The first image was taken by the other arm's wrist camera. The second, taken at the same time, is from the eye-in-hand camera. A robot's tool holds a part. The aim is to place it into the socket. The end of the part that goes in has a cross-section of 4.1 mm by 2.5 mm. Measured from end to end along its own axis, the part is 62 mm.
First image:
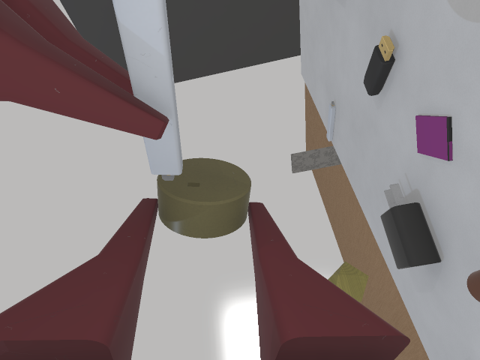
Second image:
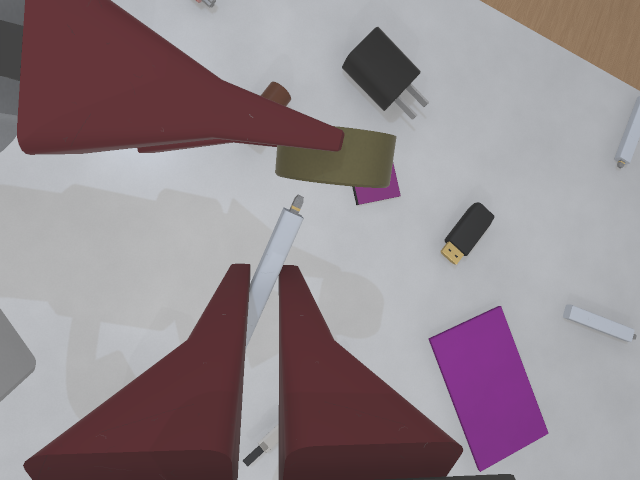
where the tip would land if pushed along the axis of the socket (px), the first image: (169, 189)
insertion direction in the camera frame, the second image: [0.10, -0.97, -0.23]
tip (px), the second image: (300, 195)
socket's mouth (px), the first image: (193, 184)
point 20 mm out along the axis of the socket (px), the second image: (308, 240)
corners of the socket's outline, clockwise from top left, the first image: (188, 182), (199, 183), (199, 186), (187, 186)
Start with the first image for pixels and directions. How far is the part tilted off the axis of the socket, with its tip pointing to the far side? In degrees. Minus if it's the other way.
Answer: +19
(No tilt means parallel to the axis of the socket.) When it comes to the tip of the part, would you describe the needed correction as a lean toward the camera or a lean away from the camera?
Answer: Toward
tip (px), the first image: (169, 179)
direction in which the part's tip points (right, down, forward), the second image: [0.41, -0.90, -0.12]
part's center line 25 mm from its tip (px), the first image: (159, 122)
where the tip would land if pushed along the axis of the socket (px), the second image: (302, 180)
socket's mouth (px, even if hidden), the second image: (314, 179)
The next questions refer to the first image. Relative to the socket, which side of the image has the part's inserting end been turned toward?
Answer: Right
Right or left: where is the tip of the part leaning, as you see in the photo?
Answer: right
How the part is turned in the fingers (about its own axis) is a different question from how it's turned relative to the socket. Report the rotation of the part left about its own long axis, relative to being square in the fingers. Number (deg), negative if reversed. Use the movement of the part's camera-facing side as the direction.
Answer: +1
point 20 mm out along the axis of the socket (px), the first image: (194, 135)
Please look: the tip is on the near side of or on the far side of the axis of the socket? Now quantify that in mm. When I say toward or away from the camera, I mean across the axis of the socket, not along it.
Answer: near side, 3.8 mm
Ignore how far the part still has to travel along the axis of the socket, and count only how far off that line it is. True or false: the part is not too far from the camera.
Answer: True
